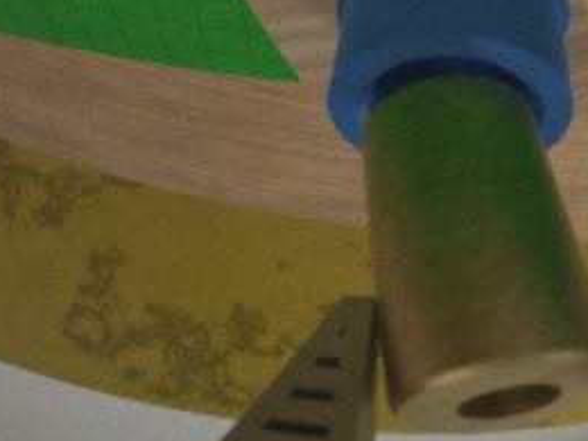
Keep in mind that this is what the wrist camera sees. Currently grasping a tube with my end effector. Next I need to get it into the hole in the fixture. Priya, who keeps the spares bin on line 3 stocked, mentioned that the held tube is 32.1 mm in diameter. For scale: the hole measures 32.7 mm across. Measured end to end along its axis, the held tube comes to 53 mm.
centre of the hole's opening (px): (449, 116)
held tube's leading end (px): (448, 136)
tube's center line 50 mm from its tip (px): (505, 386)
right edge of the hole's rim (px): (533, 118)
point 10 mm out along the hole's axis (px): (448, 159)
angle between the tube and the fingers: 12.3 degrees
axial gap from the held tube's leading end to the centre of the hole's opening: 6.9 mm
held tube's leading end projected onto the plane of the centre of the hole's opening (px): (449, 107)
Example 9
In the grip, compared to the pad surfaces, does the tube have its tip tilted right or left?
left
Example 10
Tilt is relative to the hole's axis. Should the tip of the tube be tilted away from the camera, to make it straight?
No
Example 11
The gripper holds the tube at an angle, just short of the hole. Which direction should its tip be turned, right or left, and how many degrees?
Right, 9.8 degrees
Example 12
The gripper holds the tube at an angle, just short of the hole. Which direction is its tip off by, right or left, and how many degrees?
Left, 9.8 degrees
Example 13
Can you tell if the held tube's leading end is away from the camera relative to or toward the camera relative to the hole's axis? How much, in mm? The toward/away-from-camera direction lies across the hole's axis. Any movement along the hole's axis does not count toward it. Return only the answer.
toward, 3.1 mm
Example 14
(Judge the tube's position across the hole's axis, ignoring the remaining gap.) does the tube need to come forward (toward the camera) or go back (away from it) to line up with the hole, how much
back, 3.1 mm
